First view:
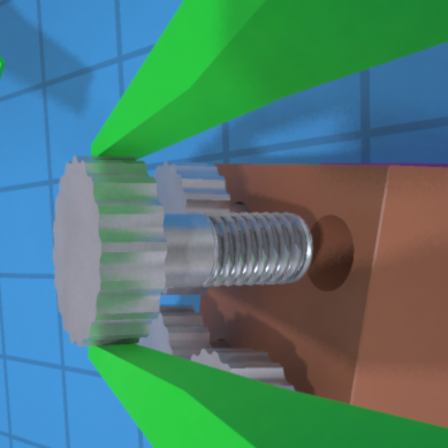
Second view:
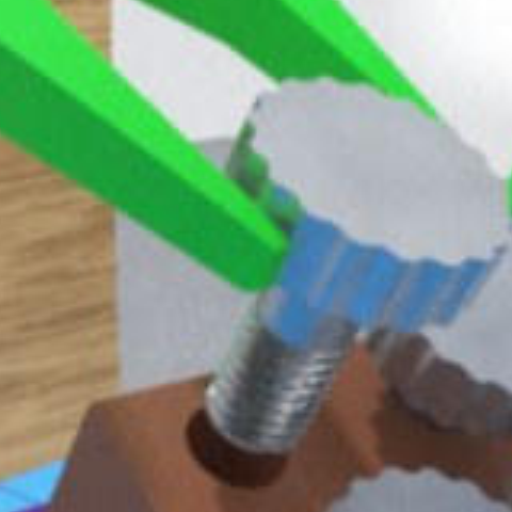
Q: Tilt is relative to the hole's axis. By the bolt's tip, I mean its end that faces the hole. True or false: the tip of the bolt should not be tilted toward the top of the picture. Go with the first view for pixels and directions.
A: True

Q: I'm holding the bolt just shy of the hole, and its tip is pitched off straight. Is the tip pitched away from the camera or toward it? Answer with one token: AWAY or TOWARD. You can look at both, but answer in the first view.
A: AWAY

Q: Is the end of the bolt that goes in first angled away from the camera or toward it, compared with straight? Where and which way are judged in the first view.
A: away

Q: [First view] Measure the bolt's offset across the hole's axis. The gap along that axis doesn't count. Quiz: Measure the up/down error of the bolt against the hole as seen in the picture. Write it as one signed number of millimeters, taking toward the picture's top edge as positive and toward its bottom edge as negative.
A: +1.3 mm

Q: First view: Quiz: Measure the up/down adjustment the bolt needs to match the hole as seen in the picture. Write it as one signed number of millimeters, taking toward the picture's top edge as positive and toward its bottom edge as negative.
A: -1.3 mm

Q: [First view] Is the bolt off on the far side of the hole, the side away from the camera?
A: Yes
